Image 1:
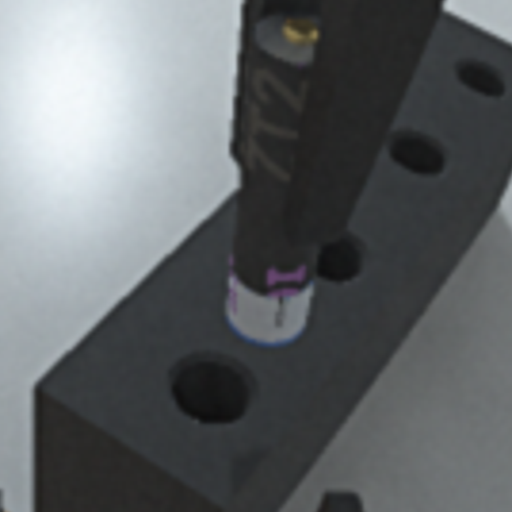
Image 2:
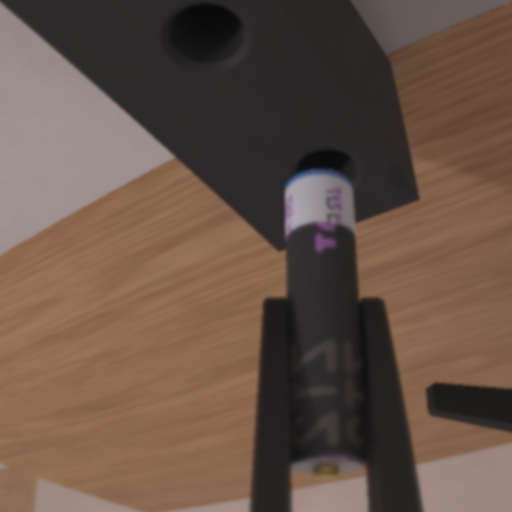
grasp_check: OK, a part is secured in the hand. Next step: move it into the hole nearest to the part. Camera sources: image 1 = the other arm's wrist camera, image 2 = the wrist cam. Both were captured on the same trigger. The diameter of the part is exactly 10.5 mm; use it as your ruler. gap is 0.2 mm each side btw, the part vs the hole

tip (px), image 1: (266, 317)
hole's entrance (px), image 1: (212, 388)
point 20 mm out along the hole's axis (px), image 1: (237, 287)
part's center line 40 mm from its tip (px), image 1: (297, 68)
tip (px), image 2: (318, 187)
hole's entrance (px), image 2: (326, 175)
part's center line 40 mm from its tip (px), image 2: (325, 437)
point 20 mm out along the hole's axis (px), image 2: (335, 269)
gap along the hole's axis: 10 mm
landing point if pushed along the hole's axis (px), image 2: (315, 145)
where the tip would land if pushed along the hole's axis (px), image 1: (253, 362)

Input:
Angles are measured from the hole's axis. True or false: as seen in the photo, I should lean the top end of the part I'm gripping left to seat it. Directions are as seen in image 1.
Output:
False

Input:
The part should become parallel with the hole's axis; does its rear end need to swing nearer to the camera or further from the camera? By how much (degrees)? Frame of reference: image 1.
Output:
further, 2 degrees

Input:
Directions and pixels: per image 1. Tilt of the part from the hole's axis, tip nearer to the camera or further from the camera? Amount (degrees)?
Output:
further, 2 degrees

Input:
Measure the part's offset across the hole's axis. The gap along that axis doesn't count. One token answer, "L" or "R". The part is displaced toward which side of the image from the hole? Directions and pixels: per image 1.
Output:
R

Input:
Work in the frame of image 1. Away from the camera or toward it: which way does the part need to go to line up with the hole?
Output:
toward

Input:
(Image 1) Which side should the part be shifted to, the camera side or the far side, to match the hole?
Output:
The camera side, 6 mm.

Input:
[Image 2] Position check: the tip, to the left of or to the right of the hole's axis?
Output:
left

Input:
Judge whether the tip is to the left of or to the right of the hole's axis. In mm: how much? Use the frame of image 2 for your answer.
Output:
left, 1 mm

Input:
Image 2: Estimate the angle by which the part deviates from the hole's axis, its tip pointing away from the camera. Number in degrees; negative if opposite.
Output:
-5

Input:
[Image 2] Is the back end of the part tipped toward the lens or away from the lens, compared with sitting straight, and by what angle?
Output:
Away from the lens, 5°
